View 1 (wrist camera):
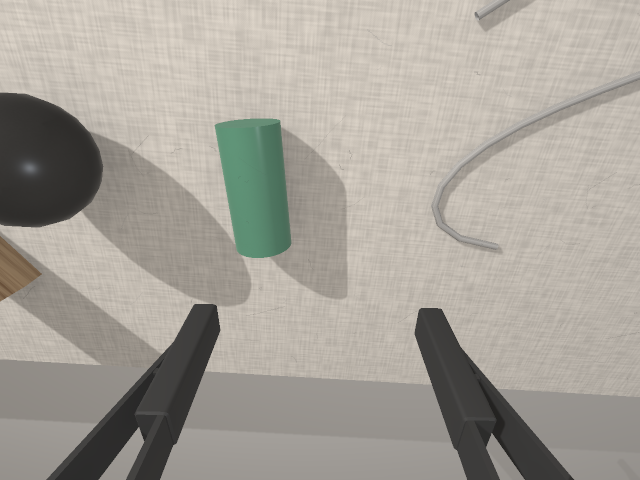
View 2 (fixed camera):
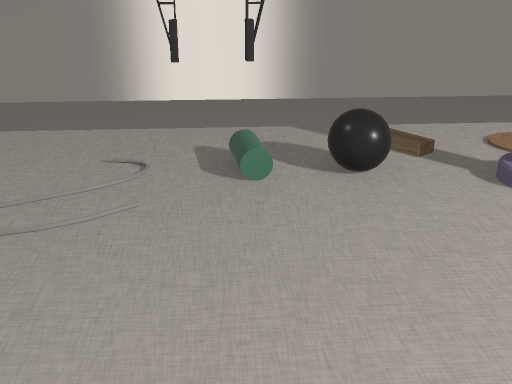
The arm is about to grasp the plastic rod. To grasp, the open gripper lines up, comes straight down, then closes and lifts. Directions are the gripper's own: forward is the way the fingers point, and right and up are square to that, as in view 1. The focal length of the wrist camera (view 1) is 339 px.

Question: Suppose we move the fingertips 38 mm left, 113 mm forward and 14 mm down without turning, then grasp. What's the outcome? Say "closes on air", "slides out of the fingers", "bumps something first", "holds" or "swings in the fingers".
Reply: holds

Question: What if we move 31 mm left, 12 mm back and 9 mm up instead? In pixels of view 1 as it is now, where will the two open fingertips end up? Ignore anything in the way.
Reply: (106, 318) and (330, 322)

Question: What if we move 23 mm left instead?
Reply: (155, 316) and (352, 320)

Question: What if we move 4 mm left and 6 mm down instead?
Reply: (211, 331) and (403, 334)

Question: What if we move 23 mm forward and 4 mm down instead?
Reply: (234, 289) and (401, 292)
